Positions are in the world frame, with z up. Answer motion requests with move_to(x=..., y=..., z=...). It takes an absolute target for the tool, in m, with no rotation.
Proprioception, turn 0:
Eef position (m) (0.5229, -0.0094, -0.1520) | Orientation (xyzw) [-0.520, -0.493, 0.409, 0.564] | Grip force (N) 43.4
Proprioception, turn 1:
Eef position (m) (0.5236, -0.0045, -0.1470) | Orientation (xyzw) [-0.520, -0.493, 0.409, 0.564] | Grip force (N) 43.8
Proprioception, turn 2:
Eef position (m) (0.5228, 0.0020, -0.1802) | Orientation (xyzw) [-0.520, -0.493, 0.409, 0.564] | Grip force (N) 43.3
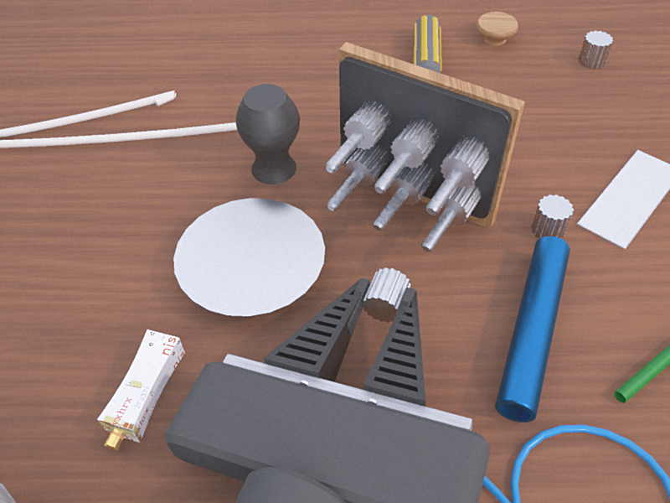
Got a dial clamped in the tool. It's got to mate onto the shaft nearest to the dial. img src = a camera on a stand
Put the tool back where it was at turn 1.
move_to(x=0.5236, y=-0.0045, z=-0.1470)
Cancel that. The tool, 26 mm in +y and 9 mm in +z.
move_to(x=0.5228, y=0.0280, z=-0.1712)
